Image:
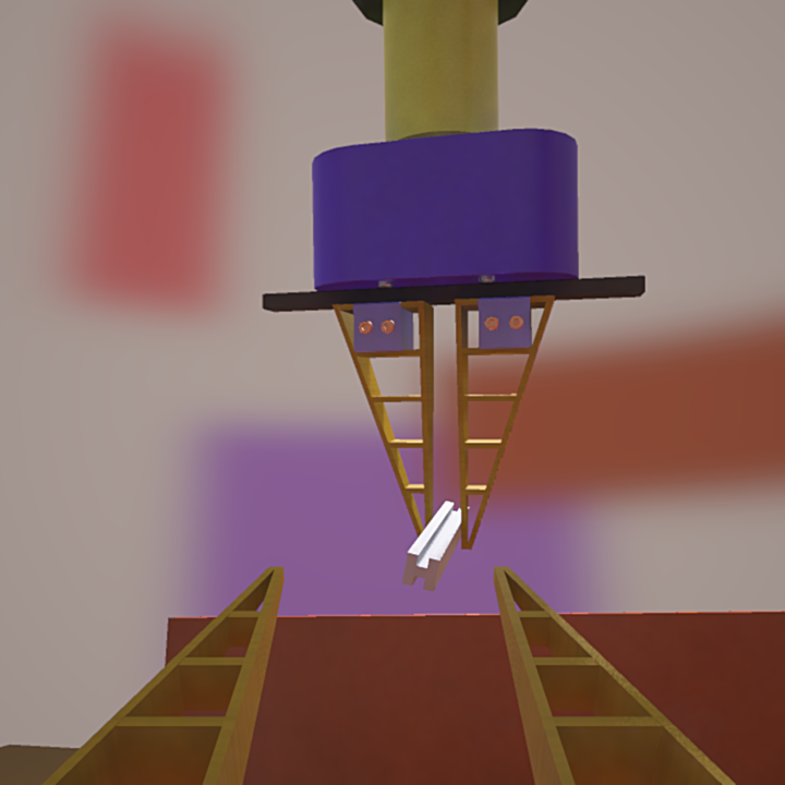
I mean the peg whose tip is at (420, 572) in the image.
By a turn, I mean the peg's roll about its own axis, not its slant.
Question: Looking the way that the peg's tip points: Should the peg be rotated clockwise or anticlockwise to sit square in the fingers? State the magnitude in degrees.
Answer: clockwise, 12°
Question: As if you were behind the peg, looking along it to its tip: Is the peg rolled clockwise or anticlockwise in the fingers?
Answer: anticlockwise
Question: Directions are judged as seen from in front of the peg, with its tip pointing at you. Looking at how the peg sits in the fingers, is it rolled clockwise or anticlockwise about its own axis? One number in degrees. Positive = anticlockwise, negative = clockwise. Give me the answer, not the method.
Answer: -12
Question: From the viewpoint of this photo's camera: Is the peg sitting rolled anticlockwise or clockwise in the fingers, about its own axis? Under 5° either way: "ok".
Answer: clockwise
